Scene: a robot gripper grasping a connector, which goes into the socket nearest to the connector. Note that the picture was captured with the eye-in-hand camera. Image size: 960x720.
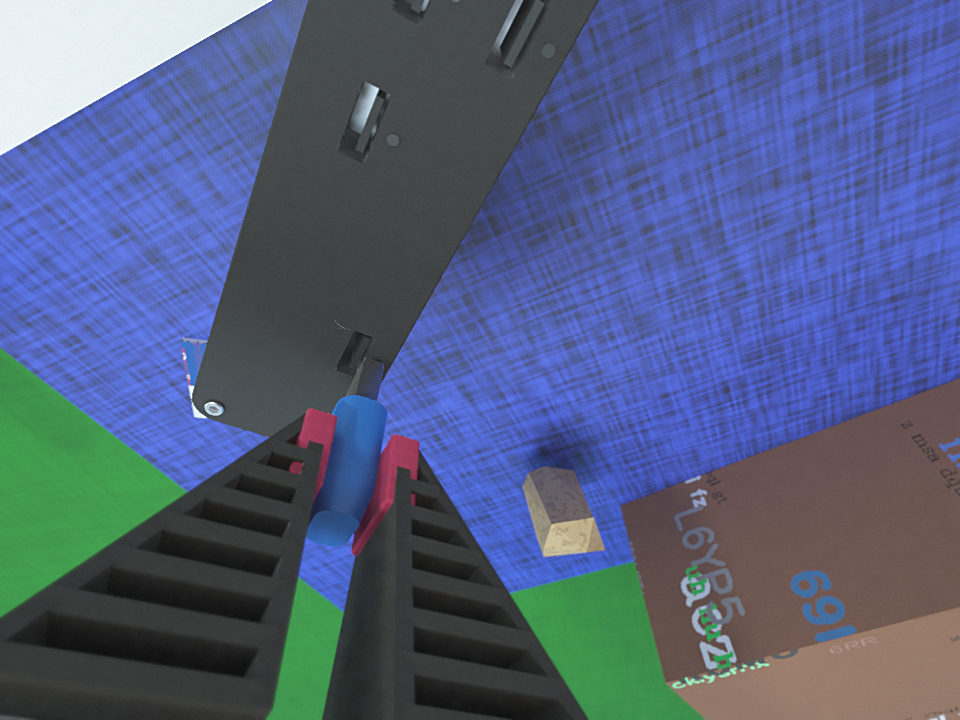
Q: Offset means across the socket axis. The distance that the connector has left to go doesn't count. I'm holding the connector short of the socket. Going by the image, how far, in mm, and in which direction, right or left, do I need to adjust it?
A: 3.2 mm, left
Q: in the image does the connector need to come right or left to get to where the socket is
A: left
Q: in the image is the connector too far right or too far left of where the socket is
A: too far right
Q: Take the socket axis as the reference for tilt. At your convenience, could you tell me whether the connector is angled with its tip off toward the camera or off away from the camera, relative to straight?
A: Toward
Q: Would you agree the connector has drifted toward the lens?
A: No
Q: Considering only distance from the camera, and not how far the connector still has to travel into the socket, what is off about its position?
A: It is too far from the camera
